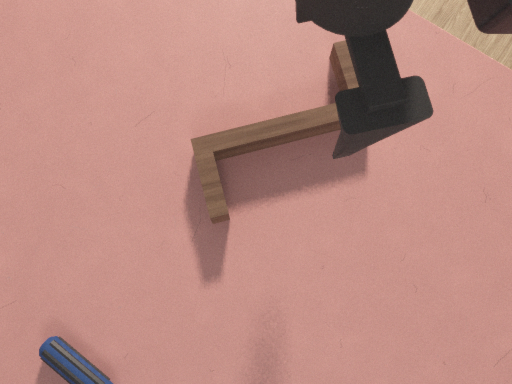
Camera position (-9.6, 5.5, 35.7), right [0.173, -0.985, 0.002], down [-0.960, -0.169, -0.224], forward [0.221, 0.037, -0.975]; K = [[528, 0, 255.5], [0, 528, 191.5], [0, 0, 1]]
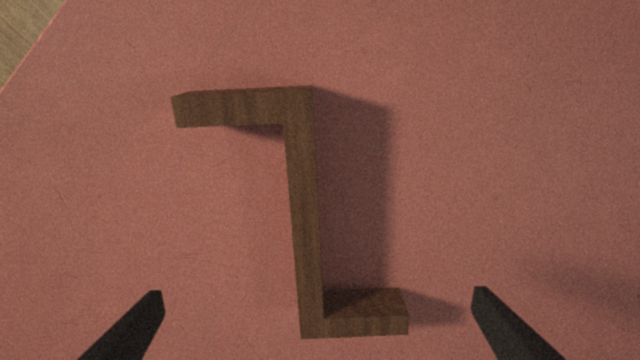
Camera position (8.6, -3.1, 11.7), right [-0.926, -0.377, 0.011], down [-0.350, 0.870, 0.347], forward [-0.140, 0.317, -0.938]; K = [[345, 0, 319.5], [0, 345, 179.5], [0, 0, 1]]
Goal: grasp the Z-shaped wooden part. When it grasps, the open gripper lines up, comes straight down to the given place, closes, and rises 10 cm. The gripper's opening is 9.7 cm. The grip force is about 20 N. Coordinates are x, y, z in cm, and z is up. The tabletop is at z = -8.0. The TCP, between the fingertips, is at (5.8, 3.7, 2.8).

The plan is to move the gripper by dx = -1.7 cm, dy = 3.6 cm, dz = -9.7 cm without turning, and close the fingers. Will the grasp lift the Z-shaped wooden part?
Yes
